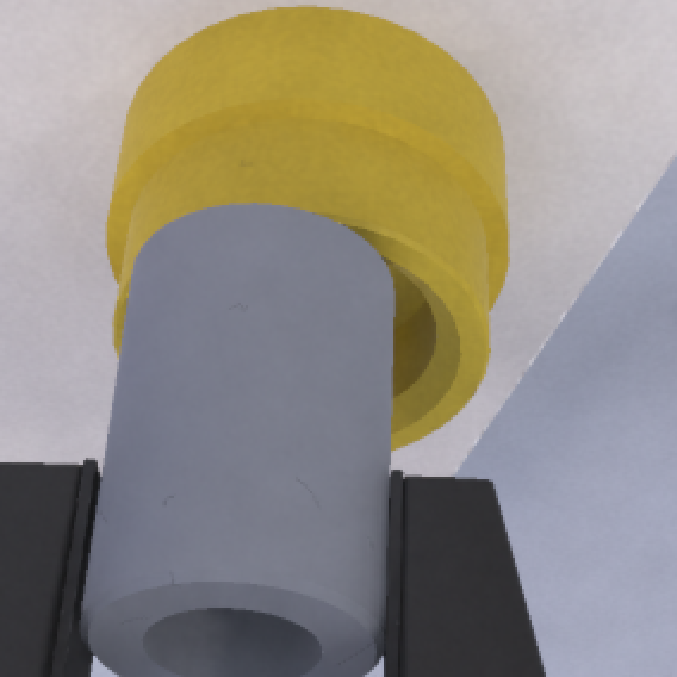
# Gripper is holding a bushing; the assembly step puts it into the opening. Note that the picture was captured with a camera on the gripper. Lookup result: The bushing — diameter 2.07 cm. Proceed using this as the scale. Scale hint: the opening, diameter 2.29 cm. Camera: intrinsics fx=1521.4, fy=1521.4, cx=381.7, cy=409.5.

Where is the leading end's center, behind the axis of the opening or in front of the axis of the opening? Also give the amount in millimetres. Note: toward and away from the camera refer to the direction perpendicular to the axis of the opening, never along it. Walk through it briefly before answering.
Leading end at x=263, y=291, opening at x=301, y=352
Gap along the axis ≈ 2.1 mm
Pushed straight in, it lands at x=265, y=272
Its miss has a component of 77.1 px toward the viewer
Scale that way ≈ 8.24 px/mm
Offset = 77.1 / 8.24 = 9.4 mm
Answer: 9.4 mm in front
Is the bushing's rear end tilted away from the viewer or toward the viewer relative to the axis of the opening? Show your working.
If it were straight, the bushing would be seen about 47° from end-on
It's seen about 52° from end-on
Its rear end leans 52 - 47 = 5° away from the viewer, so its leading end points toward the viewer
Answer: Away
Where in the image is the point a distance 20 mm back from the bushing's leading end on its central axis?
x=244, y=510
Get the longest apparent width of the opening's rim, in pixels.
270
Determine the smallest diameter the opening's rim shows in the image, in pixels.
177
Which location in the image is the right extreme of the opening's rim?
x=435, y=363
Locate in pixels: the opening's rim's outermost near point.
x=310, y=257
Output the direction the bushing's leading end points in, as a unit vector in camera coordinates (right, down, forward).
[0.02, -0.83, 0.56]
